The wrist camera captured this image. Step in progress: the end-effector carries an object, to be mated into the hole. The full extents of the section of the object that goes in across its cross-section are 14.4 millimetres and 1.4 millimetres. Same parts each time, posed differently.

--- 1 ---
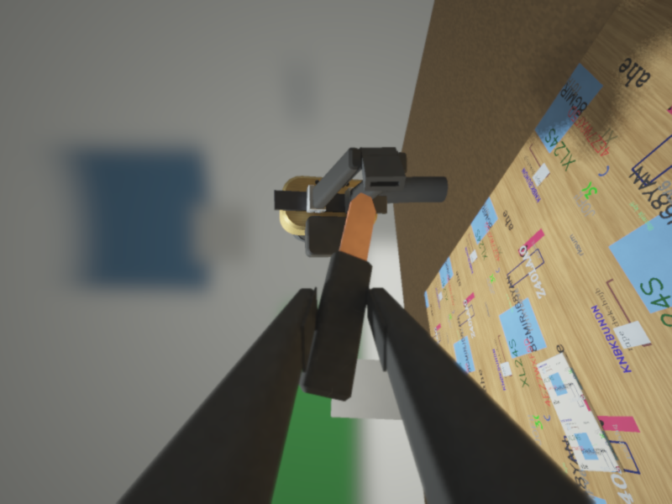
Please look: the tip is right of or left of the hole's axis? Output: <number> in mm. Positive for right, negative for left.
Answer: -11.2

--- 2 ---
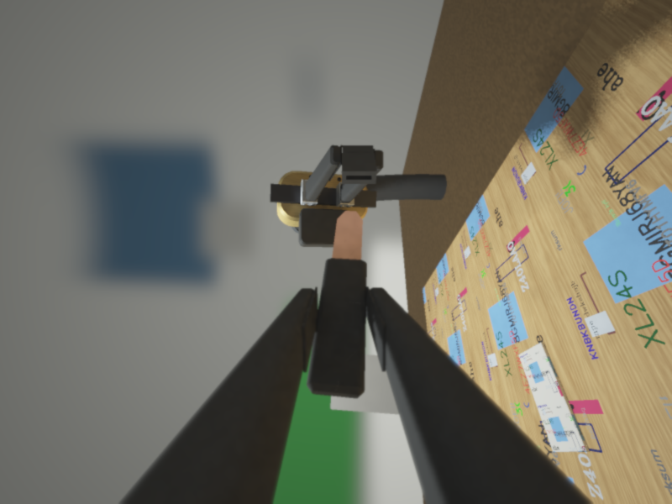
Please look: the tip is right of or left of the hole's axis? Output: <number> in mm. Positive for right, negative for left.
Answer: -5.8
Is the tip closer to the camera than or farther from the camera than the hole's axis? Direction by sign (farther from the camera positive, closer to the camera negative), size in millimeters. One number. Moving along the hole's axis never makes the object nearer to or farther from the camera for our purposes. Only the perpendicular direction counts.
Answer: 6.0

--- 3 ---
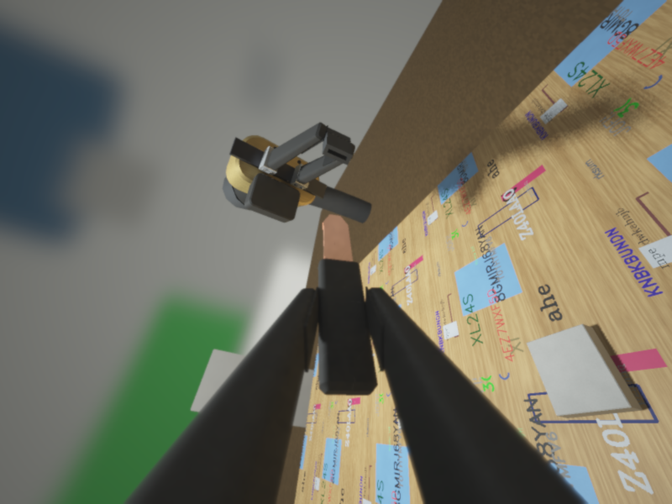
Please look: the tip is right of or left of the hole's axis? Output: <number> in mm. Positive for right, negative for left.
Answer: -2.8
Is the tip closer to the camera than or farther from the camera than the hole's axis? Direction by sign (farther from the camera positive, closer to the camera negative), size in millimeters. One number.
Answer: 6.1

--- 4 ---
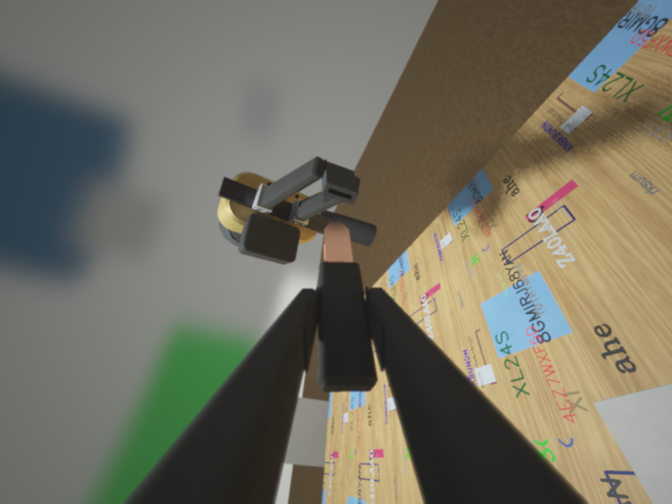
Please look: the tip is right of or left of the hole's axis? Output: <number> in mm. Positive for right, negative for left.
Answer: -4.5
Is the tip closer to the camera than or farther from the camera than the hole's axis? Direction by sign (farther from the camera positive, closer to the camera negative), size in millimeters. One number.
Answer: 10.0
